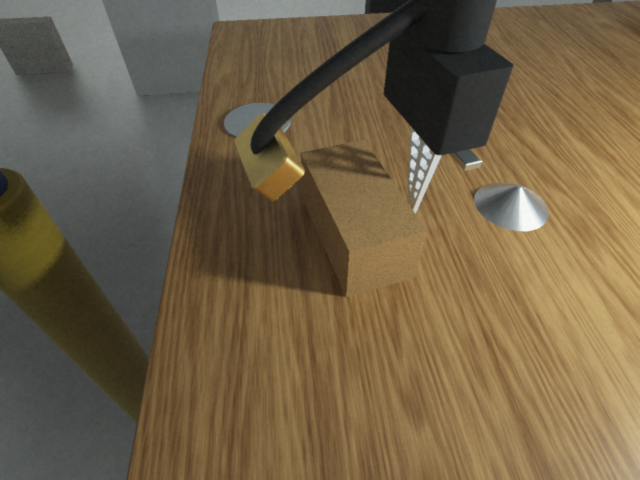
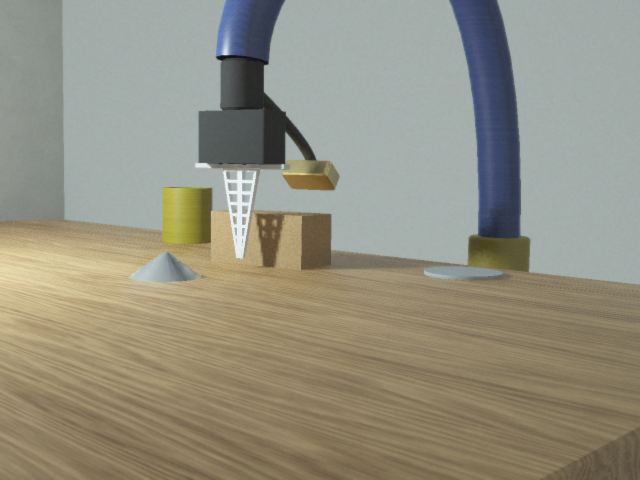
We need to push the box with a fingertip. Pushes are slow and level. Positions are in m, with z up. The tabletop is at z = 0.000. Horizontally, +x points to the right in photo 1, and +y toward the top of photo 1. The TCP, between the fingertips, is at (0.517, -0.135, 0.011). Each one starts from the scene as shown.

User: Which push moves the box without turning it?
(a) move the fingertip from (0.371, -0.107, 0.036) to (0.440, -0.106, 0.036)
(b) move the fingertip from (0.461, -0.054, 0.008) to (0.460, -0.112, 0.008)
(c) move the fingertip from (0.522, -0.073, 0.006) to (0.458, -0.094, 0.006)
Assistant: (b)

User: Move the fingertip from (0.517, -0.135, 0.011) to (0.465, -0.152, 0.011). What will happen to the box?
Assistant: It slides along with almost no turn.

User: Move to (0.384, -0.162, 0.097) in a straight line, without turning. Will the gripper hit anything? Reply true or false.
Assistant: true

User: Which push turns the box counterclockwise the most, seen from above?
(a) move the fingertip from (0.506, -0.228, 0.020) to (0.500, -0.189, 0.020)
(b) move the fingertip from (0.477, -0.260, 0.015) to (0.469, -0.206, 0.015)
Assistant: (a)

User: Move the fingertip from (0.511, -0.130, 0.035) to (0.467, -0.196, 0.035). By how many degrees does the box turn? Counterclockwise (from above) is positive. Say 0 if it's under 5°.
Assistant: -30

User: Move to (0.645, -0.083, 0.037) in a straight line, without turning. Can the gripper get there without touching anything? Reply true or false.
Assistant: true

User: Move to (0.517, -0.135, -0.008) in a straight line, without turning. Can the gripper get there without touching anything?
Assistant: No
